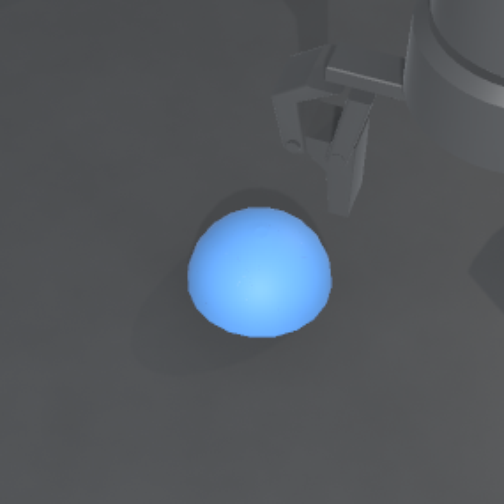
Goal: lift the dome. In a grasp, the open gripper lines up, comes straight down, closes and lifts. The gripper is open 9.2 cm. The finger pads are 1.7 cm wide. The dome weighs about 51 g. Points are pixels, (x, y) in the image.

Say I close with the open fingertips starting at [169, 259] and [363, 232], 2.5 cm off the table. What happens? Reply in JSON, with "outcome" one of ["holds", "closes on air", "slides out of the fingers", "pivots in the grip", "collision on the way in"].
{"outcome": "slides out of the fingers"}
